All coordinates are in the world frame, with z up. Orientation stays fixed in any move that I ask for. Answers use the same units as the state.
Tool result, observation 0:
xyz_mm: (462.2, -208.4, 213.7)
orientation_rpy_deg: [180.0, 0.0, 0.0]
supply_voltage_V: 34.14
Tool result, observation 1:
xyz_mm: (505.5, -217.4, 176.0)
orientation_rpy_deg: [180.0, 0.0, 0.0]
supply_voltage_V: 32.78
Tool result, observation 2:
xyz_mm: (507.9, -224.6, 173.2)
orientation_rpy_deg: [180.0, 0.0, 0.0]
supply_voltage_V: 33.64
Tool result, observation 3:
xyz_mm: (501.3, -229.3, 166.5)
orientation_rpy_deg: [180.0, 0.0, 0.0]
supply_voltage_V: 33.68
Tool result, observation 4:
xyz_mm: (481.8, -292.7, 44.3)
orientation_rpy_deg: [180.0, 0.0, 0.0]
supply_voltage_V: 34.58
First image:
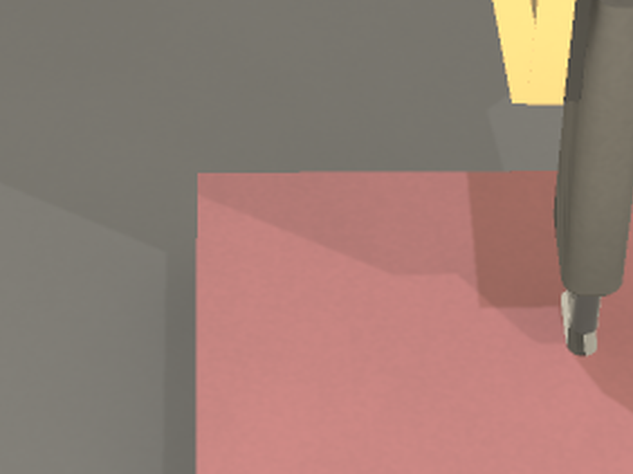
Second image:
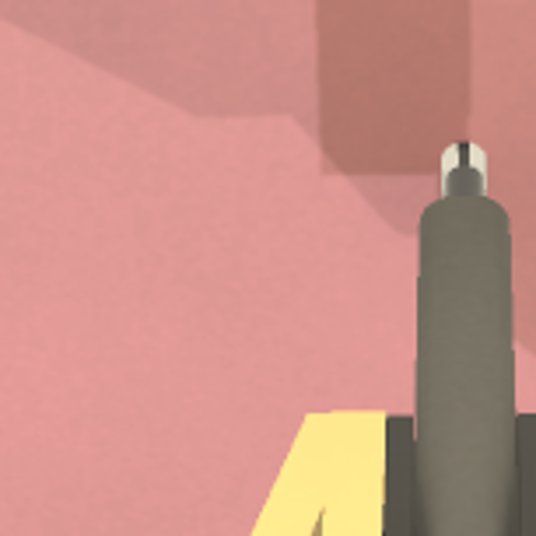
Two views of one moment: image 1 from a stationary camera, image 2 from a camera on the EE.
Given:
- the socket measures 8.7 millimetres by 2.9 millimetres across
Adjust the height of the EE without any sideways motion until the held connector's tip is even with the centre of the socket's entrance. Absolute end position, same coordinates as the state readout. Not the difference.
(481.8, -292.7, 41.9)
